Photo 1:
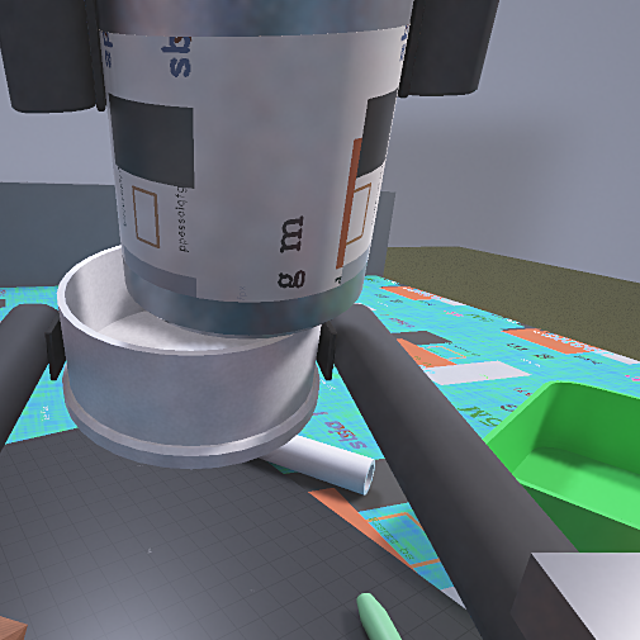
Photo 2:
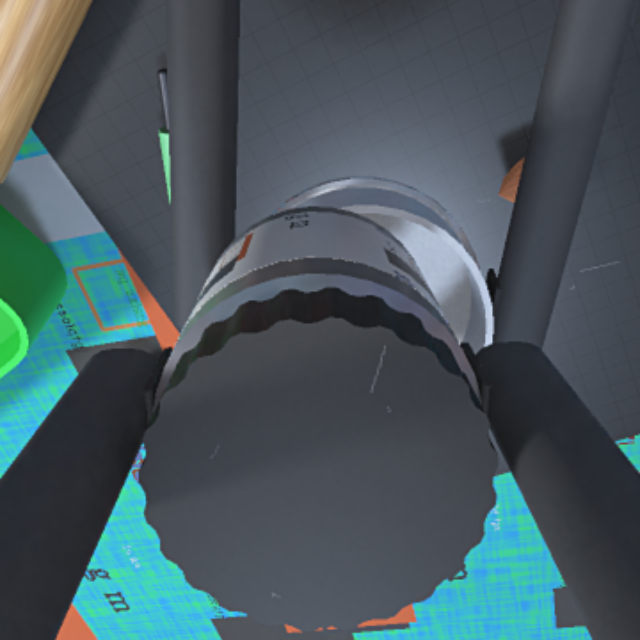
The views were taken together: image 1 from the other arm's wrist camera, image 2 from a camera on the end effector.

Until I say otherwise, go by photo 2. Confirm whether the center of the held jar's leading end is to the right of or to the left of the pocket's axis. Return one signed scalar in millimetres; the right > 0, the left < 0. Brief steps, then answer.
Leading end at (316, 318), pocket at (363, 336)
Gap along the axis ≈ 2.3 mm
Pushed straight in, it lands at (316, 314)
Its miss has a component of 45.7 px to the left
Scale that way ≈ 5.02 px/mm
Offset = 45.7 / 5.02 = 9.1 mm
Answer: -9.1
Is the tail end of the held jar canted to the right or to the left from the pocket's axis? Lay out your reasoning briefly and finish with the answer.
Leading end at (316, 318)
50 mm back along its center line: (318, 433)
If it were straight, that would be at (309, 444)
The difference has a component of 9.9 px to the right
At about 7.45 px/mm, that's 9.9 / 7.45 = 1.3 mm
Its tail end leans asin(1.3 / 50) = 1° that way, so its leading end points to the left
Answer: Right
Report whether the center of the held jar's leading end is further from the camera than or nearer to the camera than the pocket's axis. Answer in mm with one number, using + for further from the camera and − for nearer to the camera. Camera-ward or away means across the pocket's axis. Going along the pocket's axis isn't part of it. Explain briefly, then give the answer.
Photo 2: leading end at (316, 318), pocket at (363, 336)
Photo 1: leading end at (241, 281), pocket at (191, 283)
Let g be the gap along the axis, d the offset away from photo 2's camera, and s the offset to the right in photo 2
s ≈ -9.1 mm
In photo 2 it looks -4.4 mm out along the axis: 0.36 g + 0.93 d + 0.08 s = -4.4
In photo 1 it looks 0.5 mm out along the axis: 0.9 g + 0.43 d - 0.05 s = 0.5
Solving: g = 2.4 mm, d = -4.9 mm
Answer: -4.9
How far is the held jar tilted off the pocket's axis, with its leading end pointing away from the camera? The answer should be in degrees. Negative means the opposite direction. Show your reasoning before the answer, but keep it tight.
If it were straight, the held jar would be seen about 20° from end-on
It's seen about 18° from end-on
Its tail end leans 20 - 18 = 2° nearer to the camera, so its leading end points further from the camera
Answer: +2
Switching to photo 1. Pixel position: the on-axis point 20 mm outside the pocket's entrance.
(191, 181)
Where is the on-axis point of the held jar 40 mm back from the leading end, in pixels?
(249, 39)
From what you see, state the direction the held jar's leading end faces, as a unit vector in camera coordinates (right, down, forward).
[0.02, 0.83, 0.56]
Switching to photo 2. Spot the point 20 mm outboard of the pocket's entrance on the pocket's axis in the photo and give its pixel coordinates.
(367, 377)
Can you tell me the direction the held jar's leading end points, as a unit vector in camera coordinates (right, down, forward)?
[-0.02, -0.40, 0.92]
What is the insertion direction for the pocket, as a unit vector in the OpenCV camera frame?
[0.00, -0.43, 0.90]
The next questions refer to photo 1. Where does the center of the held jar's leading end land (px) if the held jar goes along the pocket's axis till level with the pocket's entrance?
(241, 292)
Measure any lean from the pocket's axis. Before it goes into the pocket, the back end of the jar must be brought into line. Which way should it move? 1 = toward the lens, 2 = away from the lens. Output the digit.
2
